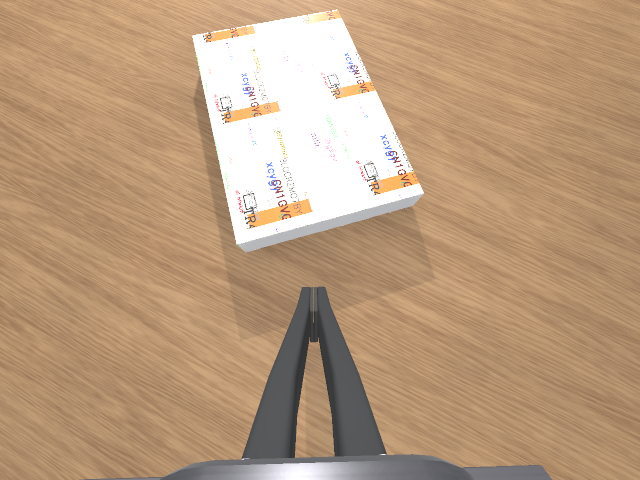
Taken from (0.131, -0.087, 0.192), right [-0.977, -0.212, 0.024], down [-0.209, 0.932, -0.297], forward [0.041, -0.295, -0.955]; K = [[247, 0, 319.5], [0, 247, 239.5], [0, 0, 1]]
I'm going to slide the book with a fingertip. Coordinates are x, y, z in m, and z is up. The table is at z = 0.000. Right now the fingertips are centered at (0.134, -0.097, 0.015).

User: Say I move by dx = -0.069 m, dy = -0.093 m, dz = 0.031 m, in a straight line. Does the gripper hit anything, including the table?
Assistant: No.
